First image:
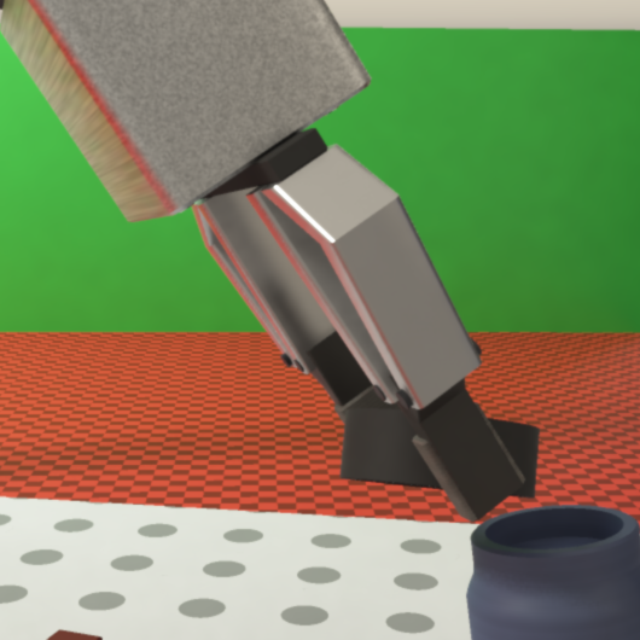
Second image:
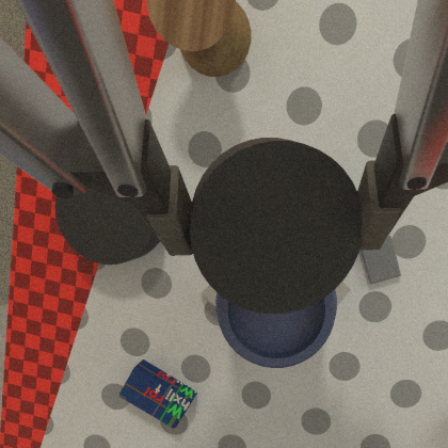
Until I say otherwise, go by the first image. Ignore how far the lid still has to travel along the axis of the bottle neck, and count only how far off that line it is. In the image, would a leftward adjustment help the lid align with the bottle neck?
No
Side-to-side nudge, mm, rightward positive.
30.9 mm
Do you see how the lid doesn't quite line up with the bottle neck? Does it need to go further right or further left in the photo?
It needs to go further right.
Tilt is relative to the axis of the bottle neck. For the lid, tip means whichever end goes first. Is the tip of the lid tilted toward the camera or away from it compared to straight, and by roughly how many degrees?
Toward the camera, 16°
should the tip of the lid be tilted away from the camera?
yes
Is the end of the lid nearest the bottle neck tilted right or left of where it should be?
left
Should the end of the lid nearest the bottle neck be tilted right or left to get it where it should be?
right
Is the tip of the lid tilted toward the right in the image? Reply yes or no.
no
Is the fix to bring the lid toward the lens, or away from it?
Away from the lens, 15.2 mm.
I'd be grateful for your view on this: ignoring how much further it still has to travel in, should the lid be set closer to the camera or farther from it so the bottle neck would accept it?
farther
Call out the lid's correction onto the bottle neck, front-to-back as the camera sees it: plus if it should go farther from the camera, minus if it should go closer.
+15.2 mm
